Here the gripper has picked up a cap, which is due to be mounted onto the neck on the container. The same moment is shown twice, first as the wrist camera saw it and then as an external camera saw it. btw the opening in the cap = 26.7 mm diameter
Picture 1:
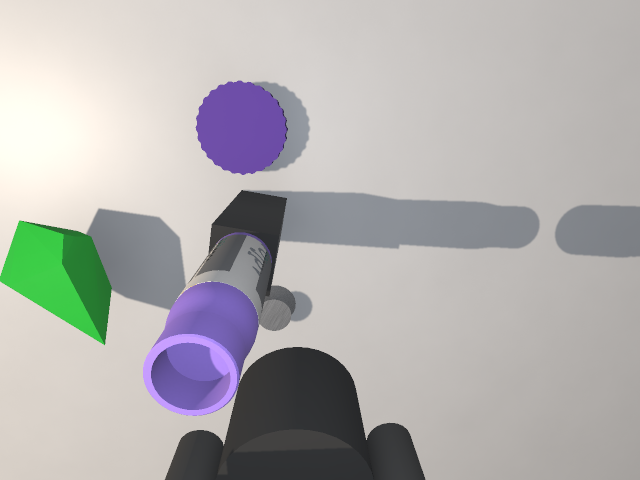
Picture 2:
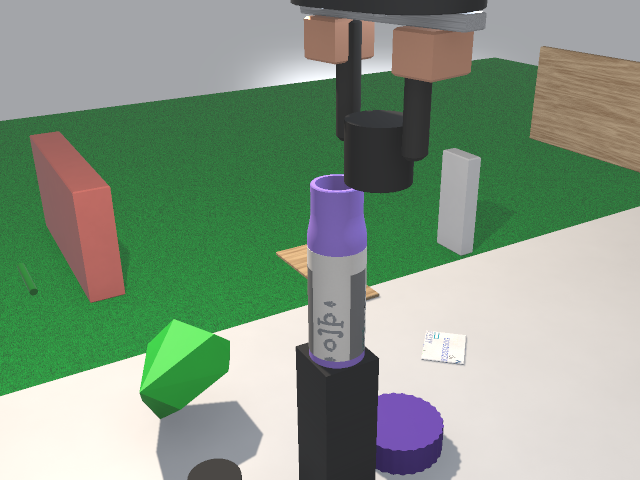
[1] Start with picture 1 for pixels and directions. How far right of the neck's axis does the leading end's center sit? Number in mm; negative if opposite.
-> 27.4
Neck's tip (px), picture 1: (190, 377)
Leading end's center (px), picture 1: (297, 399)
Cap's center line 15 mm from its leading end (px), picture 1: (296, 444)
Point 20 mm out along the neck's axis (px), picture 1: (166, 432)
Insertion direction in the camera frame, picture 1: [-0.04, -0.30, 0.95]
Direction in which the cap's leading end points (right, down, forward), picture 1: [-0.04, -0.30, 0.95]
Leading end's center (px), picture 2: (378, 181)
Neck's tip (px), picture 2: (337, 182)
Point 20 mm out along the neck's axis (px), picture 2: (337, 141)
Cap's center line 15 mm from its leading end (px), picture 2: (379, 147)
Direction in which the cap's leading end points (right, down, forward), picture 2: [0.01, 0.91, 0.41]
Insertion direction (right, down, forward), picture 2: [0.01, 0.91, 0.41]
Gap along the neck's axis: 8.3 mm
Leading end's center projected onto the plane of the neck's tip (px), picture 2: (377, 199)
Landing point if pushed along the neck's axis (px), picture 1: (297, 379)
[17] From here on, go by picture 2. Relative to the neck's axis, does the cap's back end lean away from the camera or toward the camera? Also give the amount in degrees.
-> 0 deg
